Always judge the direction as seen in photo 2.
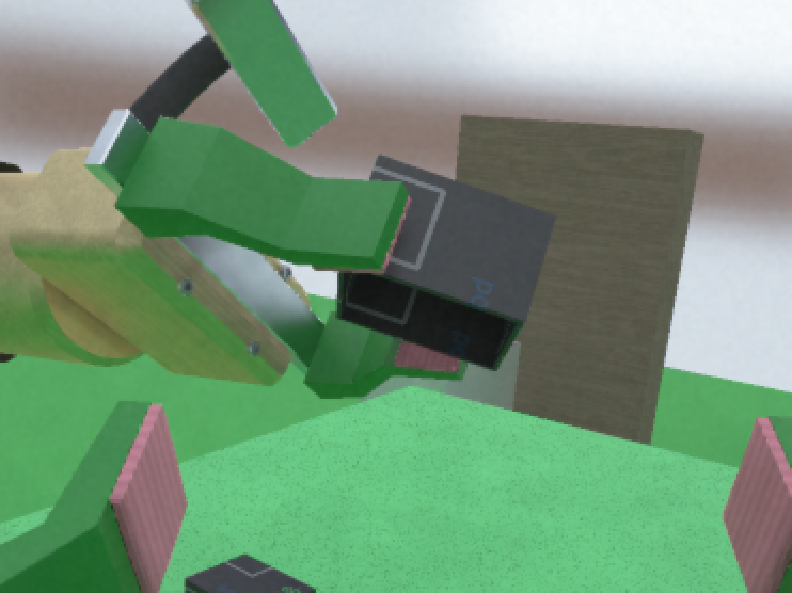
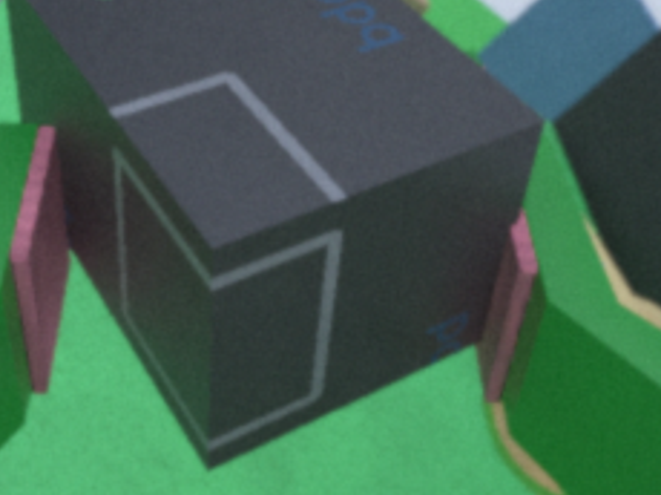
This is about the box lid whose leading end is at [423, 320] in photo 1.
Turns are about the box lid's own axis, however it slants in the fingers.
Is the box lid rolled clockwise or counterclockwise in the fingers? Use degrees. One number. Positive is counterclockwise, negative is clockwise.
30
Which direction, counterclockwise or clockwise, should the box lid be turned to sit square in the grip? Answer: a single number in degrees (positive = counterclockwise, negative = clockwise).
-30
